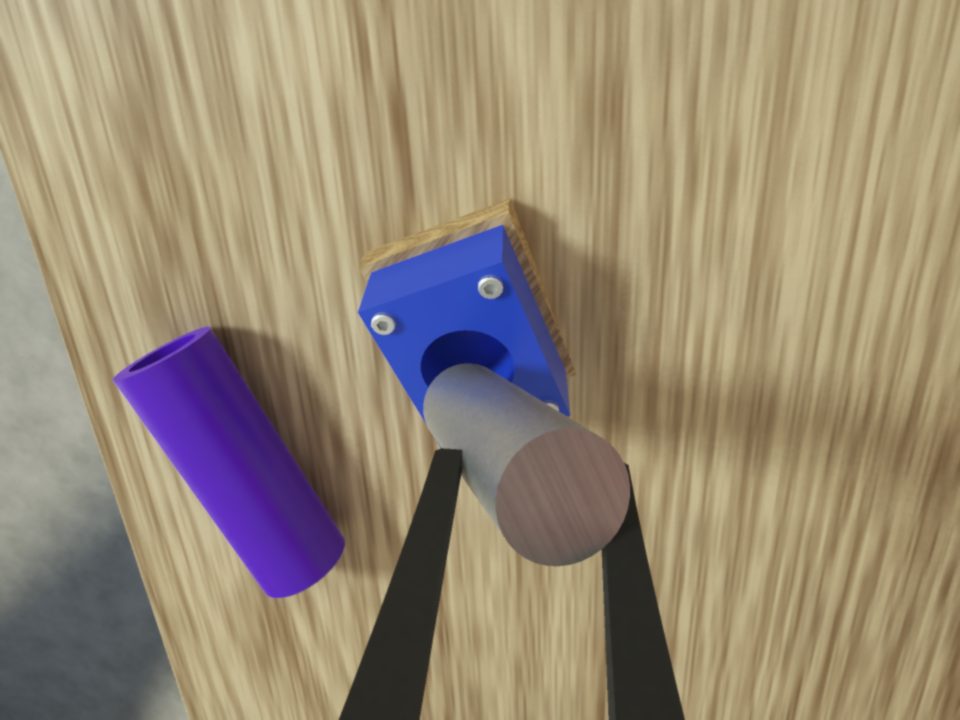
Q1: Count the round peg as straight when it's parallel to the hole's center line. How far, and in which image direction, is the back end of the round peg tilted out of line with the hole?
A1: 13° to the right

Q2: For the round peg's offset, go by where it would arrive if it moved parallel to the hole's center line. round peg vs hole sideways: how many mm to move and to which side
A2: 0.7 mm, left

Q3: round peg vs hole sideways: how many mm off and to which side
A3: 0.7 mm, right

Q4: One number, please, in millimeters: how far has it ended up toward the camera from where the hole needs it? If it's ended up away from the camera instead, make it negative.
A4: -4.5 mm

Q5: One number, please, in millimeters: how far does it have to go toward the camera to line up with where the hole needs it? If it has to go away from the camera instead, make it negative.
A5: +4.5 mm

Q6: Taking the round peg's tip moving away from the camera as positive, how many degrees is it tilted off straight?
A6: 30°

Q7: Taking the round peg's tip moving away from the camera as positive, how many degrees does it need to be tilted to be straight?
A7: -30°

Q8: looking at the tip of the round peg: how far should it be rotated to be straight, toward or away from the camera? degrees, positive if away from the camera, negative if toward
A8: -30°
